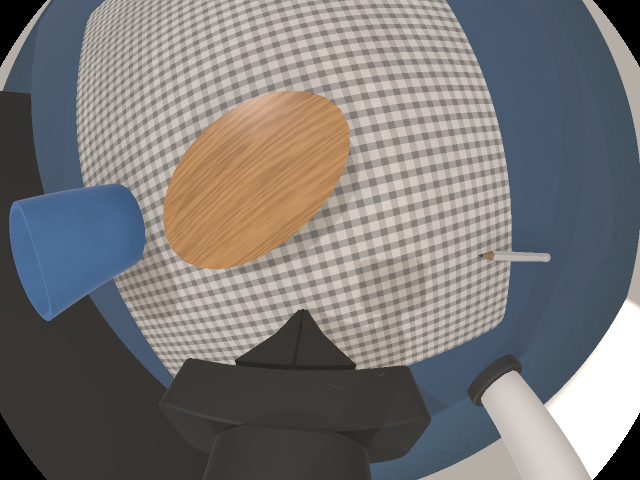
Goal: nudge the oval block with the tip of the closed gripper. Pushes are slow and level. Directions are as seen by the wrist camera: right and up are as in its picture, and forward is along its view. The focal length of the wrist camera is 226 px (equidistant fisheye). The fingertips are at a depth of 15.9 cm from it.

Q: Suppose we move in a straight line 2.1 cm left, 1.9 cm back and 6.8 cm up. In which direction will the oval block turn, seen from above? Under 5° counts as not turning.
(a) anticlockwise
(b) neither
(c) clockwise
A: b
